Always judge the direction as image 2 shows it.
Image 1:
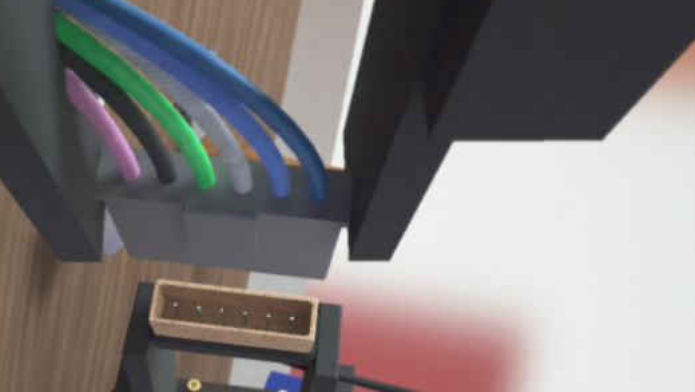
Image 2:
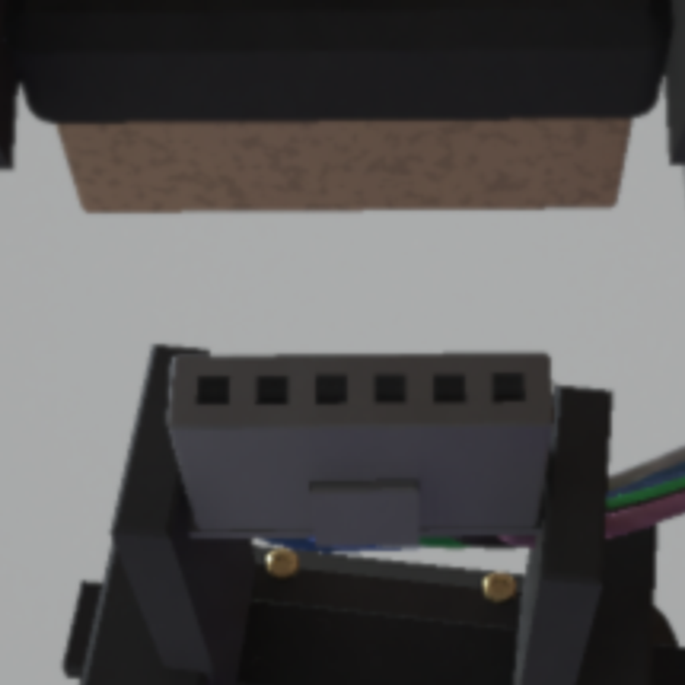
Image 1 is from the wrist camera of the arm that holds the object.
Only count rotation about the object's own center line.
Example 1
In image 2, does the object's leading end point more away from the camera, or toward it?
toward
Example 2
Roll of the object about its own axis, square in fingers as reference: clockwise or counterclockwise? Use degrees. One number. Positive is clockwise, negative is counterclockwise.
-7
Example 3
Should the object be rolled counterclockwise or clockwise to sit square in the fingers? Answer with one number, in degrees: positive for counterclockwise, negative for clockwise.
-7
